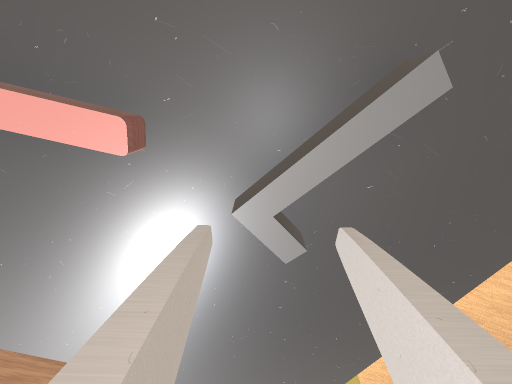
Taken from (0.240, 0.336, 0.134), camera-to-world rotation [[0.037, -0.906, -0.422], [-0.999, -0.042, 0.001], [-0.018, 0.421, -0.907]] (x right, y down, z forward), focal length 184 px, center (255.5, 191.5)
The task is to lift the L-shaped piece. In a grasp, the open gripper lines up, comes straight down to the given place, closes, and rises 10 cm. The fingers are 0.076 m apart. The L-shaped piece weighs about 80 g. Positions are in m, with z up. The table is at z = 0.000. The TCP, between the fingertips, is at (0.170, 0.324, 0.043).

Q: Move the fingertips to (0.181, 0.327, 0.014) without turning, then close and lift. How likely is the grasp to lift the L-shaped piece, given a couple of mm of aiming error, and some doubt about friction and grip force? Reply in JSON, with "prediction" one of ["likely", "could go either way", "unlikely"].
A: {"prediction": "likely"}
